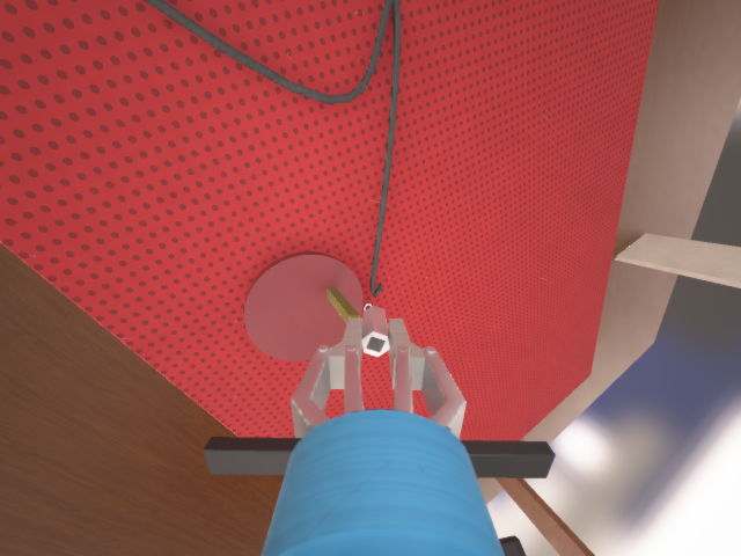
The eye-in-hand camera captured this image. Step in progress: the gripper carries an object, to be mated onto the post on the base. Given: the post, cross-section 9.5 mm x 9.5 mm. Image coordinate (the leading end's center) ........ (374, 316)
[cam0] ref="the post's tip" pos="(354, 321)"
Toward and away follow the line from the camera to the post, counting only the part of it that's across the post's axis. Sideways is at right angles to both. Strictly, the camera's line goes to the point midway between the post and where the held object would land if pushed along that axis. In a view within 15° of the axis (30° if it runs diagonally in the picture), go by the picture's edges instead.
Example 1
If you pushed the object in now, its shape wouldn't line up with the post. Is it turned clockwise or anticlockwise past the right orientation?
It's turned clockwise past it.
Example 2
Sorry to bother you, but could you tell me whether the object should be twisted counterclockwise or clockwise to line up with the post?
Counterclockwise
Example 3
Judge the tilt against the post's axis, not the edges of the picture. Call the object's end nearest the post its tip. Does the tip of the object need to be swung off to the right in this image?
No.
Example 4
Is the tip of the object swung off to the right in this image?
Yes.
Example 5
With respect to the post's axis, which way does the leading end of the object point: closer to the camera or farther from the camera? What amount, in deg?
Farther, 17°
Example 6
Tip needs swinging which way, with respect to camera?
Toward the camera.
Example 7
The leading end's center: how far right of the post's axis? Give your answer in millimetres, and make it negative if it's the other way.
14.6
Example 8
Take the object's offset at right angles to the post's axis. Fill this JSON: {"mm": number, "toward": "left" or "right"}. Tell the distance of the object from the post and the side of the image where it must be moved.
{"mm": 14.6, "toward": "left"}
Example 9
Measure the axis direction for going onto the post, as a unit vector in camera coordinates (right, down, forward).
[-0.44, -0.34, 0.83]
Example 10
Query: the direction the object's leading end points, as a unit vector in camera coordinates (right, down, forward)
[0.00, -0.35, 0.94]
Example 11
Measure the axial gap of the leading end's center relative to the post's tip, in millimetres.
6.2 mm
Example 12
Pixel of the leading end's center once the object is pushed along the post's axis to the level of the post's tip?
(371, 312)
